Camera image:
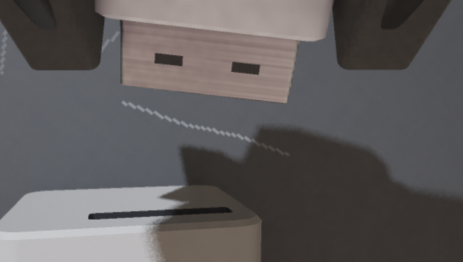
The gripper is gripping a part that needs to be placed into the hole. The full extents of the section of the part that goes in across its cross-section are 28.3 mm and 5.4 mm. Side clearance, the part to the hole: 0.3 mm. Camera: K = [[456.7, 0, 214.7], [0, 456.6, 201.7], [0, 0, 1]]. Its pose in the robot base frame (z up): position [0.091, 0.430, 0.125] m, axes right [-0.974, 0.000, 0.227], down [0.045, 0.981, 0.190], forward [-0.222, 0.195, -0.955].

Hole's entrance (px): (161, 212)
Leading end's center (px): (205, 90)
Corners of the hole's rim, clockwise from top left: (88, 213), (226, 206), (234, 212), (87, 220)
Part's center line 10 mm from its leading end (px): (210, 29)
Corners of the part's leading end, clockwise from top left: (126, 76), (284, 94), (288, 104), (119, 86)
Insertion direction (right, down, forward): [0.00, 0.98, 0.20]
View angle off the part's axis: 71°
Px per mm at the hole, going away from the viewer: 1.1
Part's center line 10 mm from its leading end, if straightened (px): (204, 28)
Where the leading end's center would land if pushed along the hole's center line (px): (205, 224)
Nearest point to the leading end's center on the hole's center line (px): (158, 92)
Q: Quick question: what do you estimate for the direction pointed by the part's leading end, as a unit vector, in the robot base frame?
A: [0.02, 0.93, -0.37]
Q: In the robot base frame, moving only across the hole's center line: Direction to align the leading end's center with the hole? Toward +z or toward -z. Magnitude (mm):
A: 11 mm -z
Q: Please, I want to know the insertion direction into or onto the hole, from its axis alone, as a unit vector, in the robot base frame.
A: [0.00, 1.00, 0.00]
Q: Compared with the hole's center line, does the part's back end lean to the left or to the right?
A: Right
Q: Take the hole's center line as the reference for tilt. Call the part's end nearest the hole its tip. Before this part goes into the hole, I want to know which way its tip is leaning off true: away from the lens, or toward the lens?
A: Away from the lens
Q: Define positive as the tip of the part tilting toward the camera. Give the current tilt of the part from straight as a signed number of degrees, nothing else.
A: -21
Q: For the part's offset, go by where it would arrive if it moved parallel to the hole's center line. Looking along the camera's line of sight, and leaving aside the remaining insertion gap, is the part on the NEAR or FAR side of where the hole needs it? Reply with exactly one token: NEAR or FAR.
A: NEAR
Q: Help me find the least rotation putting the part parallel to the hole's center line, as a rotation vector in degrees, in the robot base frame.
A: [22, 0, 1]
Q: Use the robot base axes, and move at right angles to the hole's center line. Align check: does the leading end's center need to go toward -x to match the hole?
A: No
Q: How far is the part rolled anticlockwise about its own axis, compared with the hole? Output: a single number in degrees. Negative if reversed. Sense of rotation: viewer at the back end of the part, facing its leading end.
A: -14
